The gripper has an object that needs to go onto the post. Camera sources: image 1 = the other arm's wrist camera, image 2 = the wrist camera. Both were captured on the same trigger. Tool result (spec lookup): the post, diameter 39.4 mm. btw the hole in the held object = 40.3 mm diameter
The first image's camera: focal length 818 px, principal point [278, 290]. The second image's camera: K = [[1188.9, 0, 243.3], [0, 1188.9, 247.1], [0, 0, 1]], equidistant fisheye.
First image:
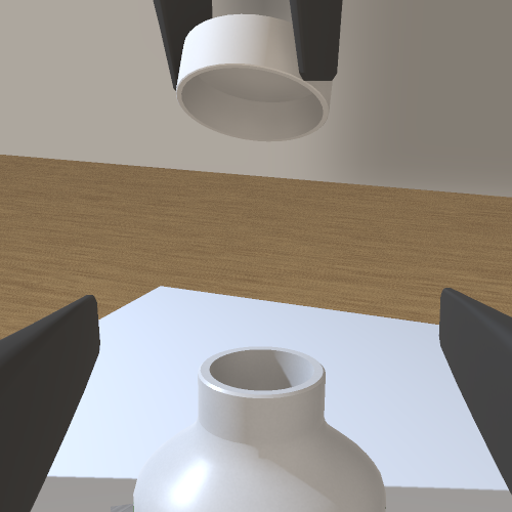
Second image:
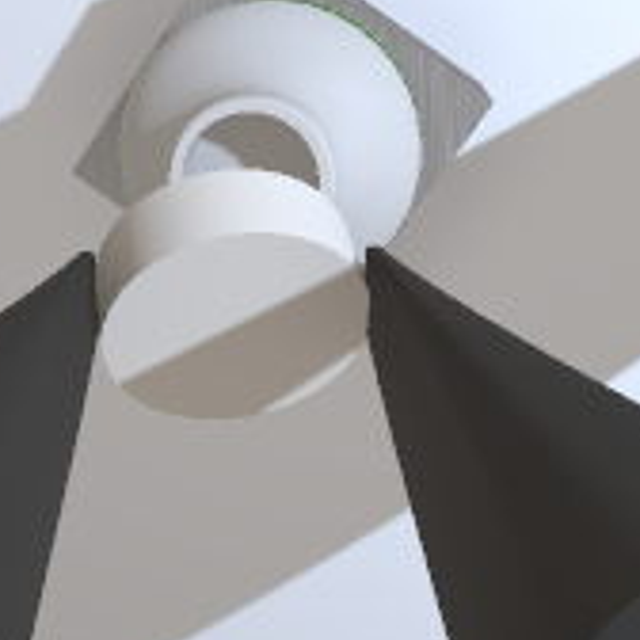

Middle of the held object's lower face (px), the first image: [252, 106]
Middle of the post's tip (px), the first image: [261, 368]
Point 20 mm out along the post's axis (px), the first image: [262, 307]
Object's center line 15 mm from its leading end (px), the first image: [258, 60]
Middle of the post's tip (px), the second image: [250, 180]
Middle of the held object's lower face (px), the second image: [223, 268]
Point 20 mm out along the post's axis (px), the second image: [239, 197]
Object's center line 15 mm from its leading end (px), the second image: [238, 333]
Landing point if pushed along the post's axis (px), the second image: [271, 181]
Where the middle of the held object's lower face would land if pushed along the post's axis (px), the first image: [250, 364]
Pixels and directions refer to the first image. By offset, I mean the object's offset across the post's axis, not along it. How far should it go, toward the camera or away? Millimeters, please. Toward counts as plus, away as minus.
+3 mm
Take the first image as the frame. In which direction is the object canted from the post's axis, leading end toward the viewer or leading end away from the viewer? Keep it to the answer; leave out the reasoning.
Toward
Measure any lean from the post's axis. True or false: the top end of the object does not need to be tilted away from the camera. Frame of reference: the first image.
True
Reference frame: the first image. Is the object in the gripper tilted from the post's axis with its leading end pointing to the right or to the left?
Left
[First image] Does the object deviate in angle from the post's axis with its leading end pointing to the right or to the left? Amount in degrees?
Left, 7°
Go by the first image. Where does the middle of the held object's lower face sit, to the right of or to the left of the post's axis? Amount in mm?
Left, 4 mm
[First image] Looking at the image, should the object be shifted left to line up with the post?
No
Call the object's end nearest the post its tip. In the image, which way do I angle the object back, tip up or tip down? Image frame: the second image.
Tip down
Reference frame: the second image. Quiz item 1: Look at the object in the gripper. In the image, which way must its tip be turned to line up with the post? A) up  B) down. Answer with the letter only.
B
